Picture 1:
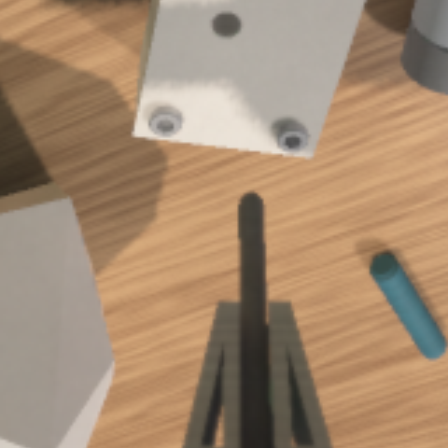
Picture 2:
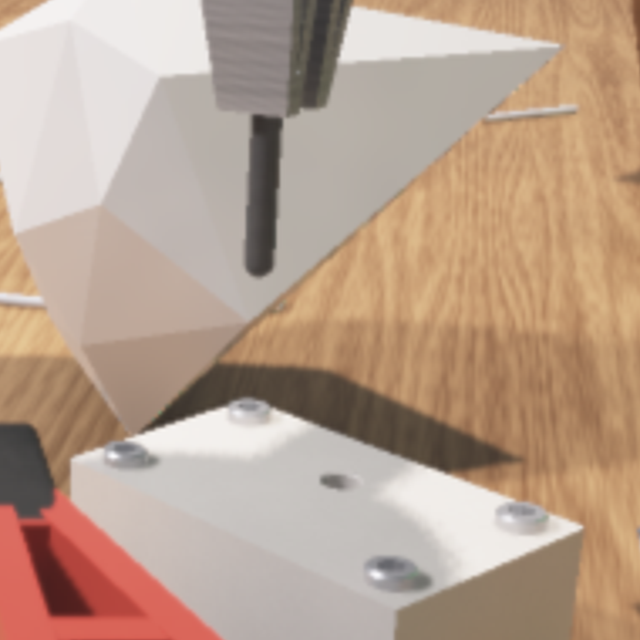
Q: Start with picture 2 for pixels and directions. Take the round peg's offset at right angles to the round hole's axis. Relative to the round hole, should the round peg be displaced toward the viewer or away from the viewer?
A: Toward the viewer
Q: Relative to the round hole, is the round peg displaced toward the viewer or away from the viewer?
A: Away from the viewer
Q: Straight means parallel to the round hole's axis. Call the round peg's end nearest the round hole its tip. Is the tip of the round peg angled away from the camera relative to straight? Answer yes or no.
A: no
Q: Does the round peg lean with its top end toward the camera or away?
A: away
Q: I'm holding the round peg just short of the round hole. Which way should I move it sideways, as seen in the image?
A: Right.
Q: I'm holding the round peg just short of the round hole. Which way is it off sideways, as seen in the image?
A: Left.
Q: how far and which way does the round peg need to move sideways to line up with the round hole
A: 13 mm right
